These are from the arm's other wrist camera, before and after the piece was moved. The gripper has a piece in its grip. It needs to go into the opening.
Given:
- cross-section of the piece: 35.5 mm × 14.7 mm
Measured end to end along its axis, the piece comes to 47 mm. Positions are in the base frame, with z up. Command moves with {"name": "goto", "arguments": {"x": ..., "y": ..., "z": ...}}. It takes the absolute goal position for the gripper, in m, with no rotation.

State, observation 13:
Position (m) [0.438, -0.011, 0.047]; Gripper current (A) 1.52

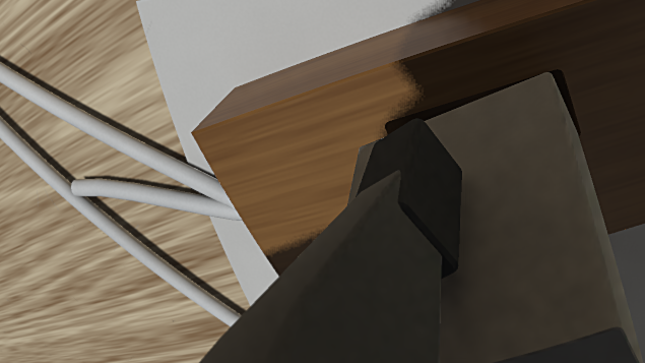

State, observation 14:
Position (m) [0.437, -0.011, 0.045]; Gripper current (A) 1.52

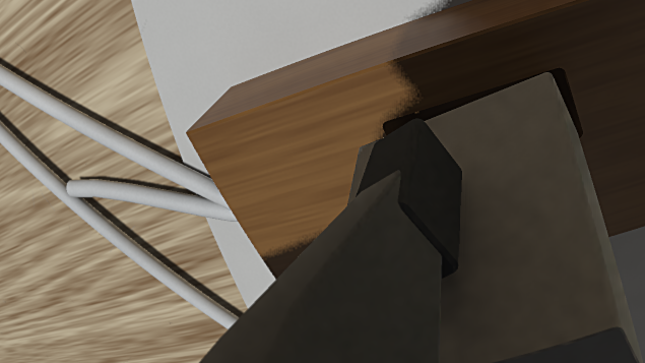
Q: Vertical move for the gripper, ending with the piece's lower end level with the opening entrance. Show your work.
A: Now at [0.437, -0.011, 0.045]
Move by [0.000, 0.000, -0.011]
x: 0.437 + 0.000 = 0.437
y: -0.011 + 0.000 = -0.011
z: 0.045 - 0.011 = 0.034
Answer: {"name": "goto", "arguments": {"x": 0.437, "y": -0.011, "z": 0.034}}
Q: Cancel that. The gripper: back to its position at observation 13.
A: {"name": "goto", "arguments": {"x": 0.438, "y": -0.011, "z": 0.047}}
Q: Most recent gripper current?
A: 1.52 A
